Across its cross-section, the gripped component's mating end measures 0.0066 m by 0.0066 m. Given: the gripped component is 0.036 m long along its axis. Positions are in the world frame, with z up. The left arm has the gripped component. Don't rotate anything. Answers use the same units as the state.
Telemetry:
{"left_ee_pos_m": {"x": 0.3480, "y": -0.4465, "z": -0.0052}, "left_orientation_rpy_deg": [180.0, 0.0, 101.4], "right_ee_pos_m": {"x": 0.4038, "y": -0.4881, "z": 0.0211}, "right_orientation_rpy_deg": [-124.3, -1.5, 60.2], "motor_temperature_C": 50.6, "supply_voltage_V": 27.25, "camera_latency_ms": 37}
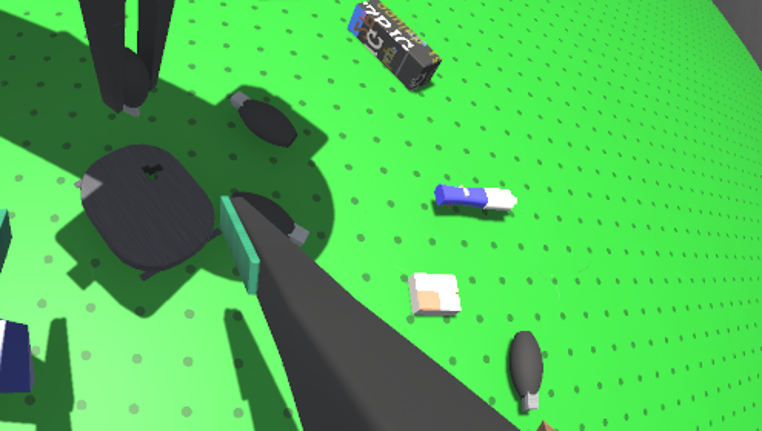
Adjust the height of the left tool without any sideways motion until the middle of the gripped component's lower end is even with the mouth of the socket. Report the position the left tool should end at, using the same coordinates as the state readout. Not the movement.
{"x": 0.3480, "y": -0.4465, "z": -0.0282}
